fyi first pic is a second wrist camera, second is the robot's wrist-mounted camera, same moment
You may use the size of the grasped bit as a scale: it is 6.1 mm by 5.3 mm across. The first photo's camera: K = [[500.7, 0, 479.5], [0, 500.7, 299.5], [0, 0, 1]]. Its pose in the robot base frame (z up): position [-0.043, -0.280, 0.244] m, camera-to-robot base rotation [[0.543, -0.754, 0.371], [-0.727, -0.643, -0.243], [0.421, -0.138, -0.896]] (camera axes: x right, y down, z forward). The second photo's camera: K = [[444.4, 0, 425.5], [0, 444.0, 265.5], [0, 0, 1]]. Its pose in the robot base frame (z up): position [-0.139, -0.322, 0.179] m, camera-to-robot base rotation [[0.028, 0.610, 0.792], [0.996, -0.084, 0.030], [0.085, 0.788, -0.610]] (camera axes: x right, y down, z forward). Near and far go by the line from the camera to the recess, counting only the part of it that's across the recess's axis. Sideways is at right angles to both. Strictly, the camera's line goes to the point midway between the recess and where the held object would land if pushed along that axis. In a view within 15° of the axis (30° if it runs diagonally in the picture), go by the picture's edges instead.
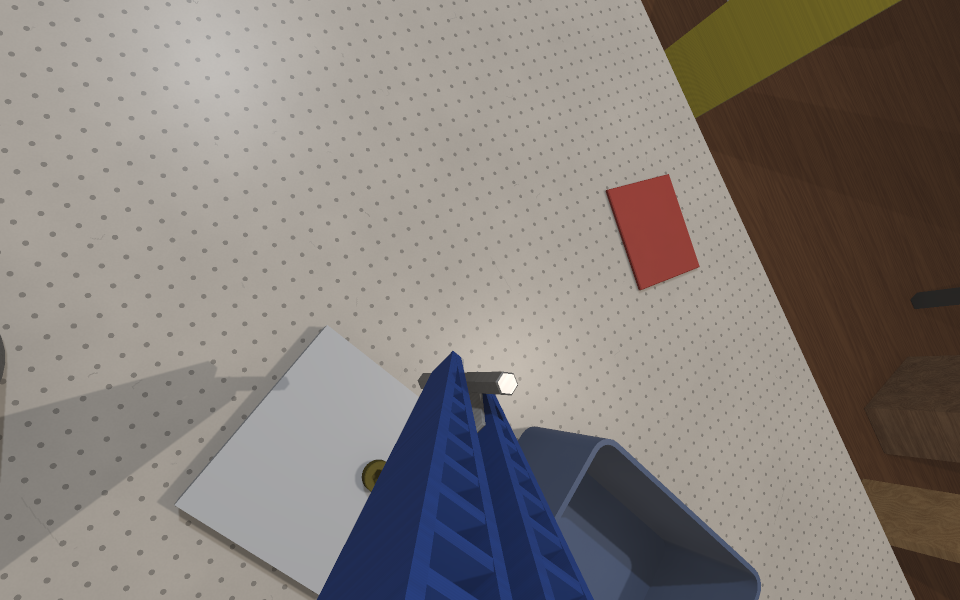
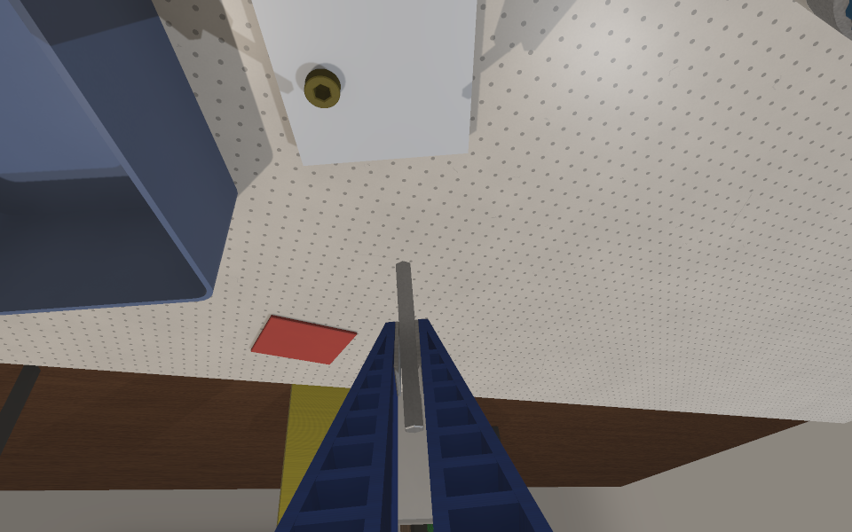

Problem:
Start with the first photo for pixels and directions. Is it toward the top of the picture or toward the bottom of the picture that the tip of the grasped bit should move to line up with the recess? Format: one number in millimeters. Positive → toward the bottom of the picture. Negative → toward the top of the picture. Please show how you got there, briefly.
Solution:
Tip at (425, 381), recess at (380, 477)
Gap along the axis ≈ 62.1 mm
Pushed straight in, it lands at (381, 380)
Its miss has a component of 91.4 px toward the top of the picture
Scale that way ≈ 2.34 px/mm
Offset = 91.4 / 2.34 = 39.1 mm
Final answer: 39.1

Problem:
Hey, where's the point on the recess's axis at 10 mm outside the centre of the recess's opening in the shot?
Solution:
(385, 481)

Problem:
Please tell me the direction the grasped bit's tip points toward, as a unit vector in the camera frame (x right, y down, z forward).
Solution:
[-0.42, 0.14, 0.90]

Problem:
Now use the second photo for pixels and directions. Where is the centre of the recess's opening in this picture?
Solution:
(322, 93)

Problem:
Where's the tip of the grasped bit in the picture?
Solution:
(403, 265)

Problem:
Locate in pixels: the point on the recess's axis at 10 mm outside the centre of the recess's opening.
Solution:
(320, 107)

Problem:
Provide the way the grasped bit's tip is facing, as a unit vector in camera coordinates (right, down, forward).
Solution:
[-0.09, -0.79, 0.61]

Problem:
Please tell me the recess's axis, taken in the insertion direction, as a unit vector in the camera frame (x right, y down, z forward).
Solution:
[-0.09, -0.79, 0.61]

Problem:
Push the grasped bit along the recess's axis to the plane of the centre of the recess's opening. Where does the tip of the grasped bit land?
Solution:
(395, 157)

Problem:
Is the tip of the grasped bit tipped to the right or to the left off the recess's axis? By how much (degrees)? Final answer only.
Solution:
0°
